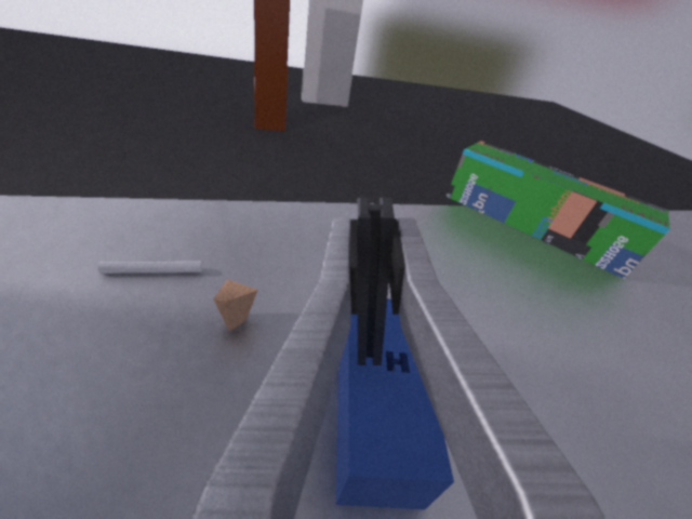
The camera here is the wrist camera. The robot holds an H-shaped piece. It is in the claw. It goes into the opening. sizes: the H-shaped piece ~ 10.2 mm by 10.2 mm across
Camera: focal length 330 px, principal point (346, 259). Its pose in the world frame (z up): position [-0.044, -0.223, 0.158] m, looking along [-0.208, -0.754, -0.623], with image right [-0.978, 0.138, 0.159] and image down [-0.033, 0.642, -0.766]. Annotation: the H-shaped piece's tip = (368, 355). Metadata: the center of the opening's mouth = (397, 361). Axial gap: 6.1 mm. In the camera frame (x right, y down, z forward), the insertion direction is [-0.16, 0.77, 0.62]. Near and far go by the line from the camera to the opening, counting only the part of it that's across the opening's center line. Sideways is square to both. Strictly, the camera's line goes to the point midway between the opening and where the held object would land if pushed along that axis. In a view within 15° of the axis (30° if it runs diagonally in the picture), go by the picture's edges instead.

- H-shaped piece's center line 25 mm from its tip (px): (370, 318)
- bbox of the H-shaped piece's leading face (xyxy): [358, 346, 379, 364]
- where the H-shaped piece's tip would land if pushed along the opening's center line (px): (366, 363)
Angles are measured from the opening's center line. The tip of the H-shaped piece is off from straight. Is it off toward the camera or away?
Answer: away
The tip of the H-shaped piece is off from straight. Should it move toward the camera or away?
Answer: toward
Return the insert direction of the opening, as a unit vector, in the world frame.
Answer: [0.00, 0.00, -1.00]
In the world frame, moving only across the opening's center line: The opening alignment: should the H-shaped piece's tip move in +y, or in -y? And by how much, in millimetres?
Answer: 0.5 mm -y
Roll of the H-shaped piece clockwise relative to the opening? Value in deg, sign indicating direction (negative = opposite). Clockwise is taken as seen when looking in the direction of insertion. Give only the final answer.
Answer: 1
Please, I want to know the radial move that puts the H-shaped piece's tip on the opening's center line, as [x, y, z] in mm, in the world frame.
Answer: [-14.8, -0.5, 0.0]
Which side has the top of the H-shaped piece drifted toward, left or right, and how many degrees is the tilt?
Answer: Left, 9°
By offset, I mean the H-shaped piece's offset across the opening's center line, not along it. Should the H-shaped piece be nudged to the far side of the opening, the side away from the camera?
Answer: Yes
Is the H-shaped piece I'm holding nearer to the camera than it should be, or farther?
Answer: It's nearer than it should be.
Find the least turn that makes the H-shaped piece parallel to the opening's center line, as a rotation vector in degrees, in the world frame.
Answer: [0, -10, 0]
